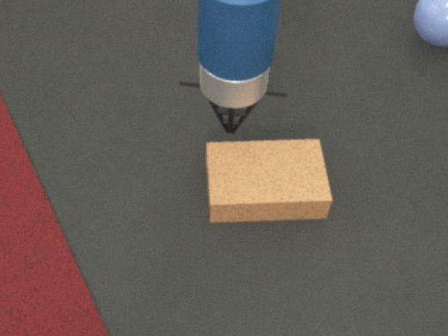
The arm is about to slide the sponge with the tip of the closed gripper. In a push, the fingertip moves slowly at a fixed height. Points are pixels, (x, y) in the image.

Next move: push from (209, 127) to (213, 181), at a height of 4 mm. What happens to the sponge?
It slides, and turns counterclockwise by about 20° (seen from above).
